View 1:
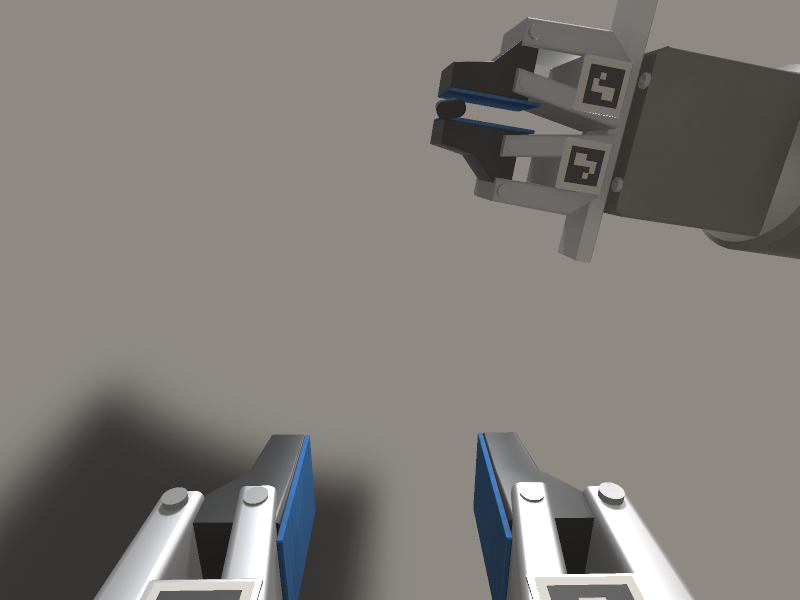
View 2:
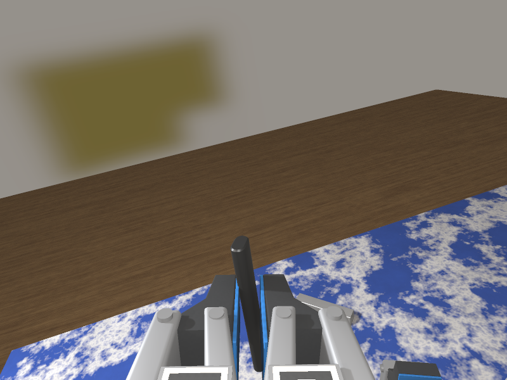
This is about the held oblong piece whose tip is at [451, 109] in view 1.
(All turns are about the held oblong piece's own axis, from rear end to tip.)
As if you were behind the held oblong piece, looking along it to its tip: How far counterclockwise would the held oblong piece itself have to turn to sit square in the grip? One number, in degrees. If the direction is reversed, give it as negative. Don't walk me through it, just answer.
18
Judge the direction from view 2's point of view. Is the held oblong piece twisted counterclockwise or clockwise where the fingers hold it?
clockwise
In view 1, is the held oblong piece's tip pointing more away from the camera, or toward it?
toward
